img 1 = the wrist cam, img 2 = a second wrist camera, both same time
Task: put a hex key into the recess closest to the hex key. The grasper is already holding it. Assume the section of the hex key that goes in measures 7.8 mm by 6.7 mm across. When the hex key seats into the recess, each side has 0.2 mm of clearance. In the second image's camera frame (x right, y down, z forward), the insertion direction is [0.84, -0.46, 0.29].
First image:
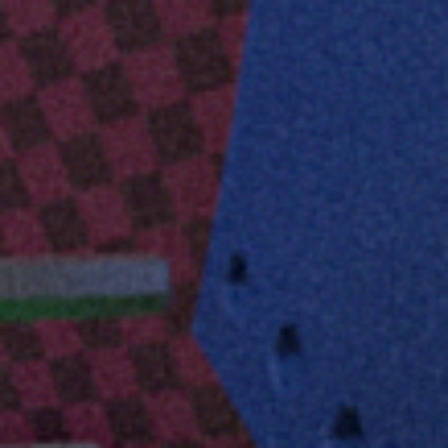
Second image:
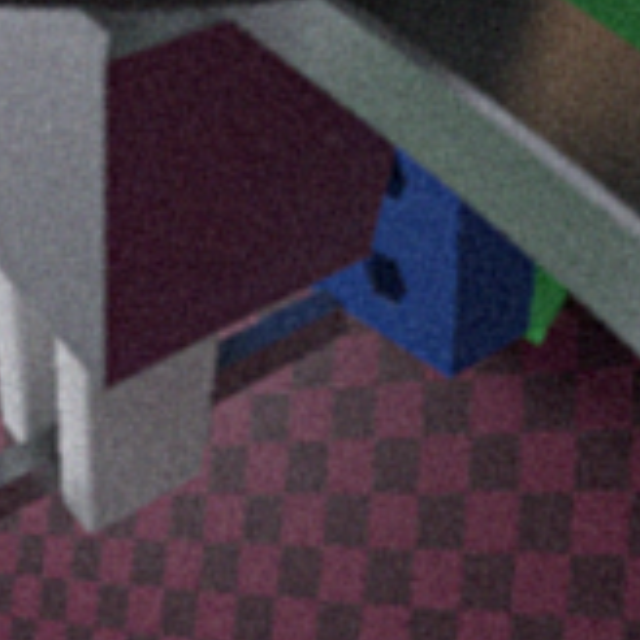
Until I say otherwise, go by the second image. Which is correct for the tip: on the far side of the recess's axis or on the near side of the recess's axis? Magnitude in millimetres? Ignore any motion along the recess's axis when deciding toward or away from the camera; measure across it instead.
Far side, 0.5 mm
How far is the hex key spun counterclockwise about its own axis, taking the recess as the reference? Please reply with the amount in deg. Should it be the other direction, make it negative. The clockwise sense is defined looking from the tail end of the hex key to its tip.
-15
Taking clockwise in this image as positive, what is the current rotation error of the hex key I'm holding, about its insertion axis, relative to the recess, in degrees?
+15°
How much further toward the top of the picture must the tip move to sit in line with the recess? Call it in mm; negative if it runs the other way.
0.6
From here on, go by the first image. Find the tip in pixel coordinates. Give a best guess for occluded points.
[161, 283]
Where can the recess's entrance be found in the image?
[235, 284]
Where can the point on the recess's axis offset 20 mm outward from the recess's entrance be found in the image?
[82, 288]
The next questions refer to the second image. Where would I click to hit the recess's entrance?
[385, 279]
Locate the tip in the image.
[332, 312]
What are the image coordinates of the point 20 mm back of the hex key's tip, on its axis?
[211, 375]
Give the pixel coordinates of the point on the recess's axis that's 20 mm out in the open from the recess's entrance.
[270, 340]
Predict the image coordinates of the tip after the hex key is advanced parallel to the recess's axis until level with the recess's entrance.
[385, 283]
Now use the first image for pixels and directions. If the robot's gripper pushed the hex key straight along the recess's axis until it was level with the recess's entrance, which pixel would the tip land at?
[233, 281]
